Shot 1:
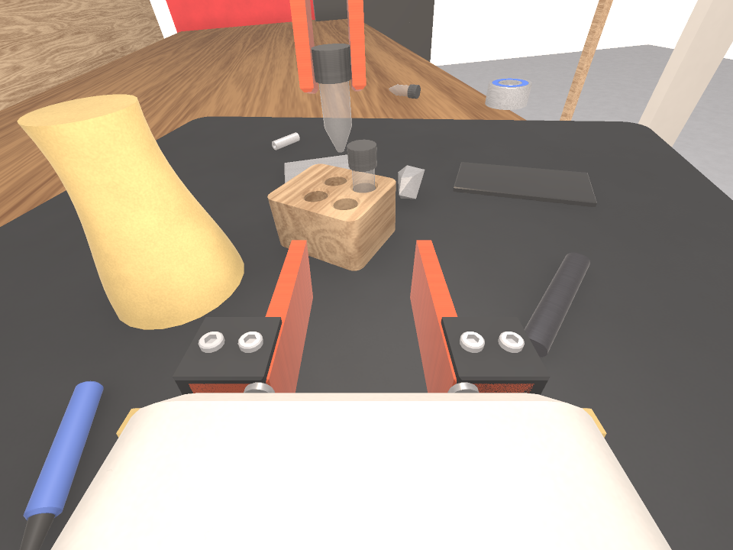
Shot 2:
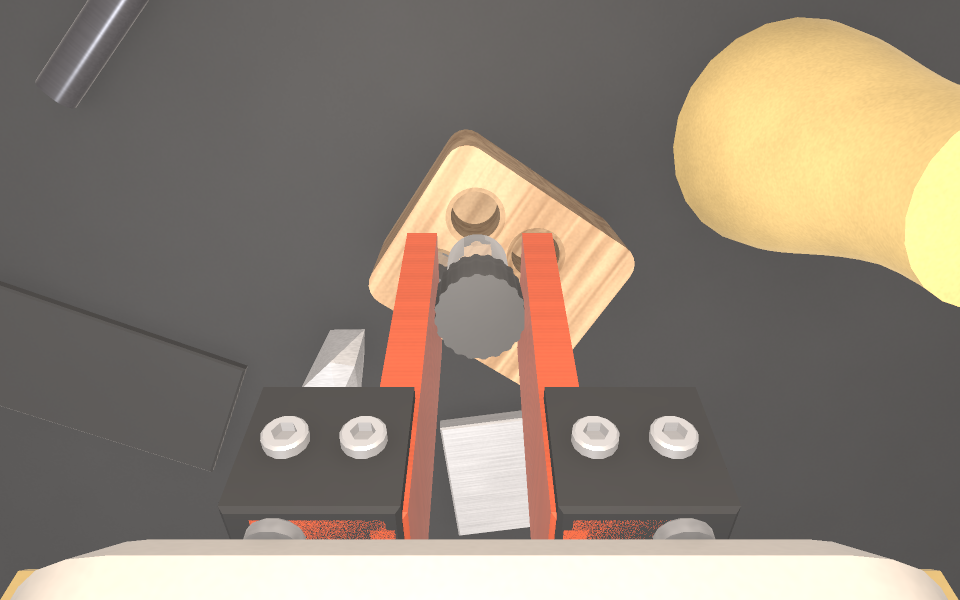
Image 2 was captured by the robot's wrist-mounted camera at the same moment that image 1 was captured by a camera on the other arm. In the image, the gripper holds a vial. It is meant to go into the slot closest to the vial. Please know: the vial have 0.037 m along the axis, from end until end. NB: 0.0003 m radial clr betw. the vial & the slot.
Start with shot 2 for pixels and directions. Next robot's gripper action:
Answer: It's lined up and straight, so slide it straight in.
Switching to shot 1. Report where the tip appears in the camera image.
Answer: (340, 151)
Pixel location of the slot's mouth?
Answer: (345, 202)
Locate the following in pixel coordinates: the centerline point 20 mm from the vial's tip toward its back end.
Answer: (335, 100)
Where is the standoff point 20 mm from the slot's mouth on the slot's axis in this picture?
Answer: (341, 161)
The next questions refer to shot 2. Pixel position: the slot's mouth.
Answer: (475, 217)
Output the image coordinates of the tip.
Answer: (476, 247)
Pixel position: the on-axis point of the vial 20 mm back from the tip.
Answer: (478, 280)
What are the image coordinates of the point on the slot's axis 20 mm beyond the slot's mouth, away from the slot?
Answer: (477, 241)
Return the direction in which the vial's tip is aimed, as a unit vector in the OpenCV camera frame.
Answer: [-0.02, -0.36, 0.93]
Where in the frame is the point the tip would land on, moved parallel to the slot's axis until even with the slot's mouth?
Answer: (474, 217)
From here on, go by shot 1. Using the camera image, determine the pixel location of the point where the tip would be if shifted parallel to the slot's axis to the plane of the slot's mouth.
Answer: (345, 202)
